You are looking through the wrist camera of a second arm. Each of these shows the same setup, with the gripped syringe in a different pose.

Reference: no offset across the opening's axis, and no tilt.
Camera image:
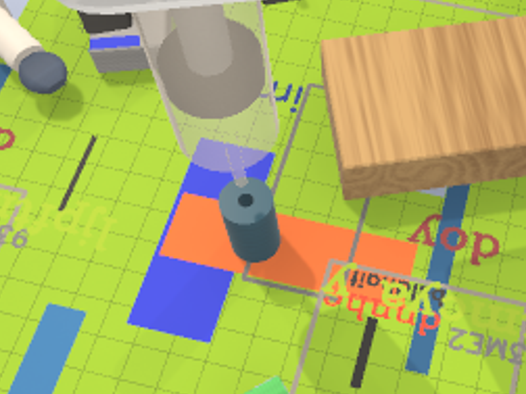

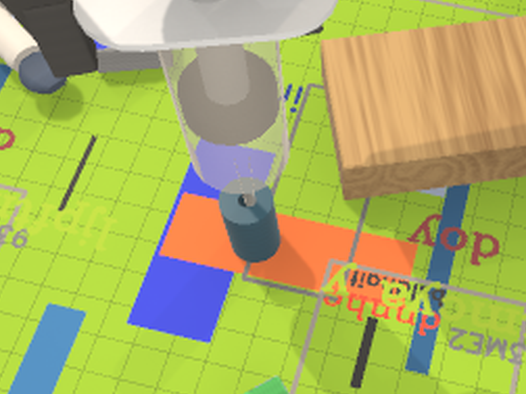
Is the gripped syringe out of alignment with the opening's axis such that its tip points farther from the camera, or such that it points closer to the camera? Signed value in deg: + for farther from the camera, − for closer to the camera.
0
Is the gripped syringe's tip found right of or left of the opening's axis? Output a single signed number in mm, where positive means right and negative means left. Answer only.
1
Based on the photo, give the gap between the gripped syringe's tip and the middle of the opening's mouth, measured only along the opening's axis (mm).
0 mm

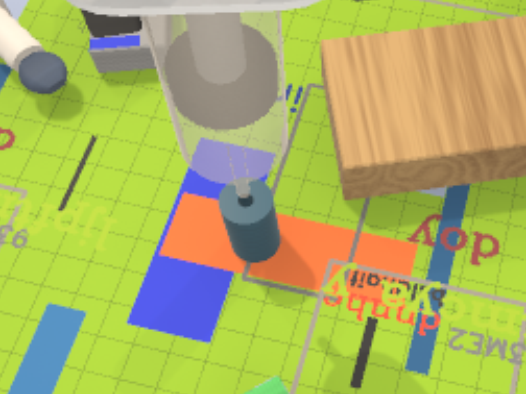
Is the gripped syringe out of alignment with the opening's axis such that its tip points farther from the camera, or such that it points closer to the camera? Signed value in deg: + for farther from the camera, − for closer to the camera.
1
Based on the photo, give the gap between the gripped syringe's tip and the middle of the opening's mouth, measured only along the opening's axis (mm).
16 mm

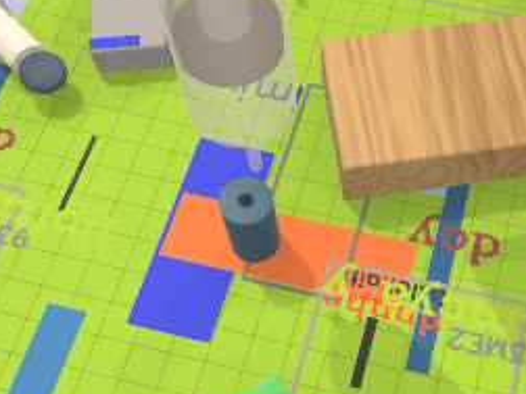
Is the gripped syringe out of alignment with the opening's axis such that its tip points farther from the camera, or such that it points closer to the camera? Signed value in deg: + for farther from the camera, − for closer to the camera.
-3
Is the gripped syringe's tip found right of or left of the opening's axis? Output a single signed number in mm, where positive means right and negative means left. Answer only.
5
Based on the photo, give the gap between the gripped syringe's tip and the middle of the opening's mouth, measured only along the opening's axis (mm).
16 mm
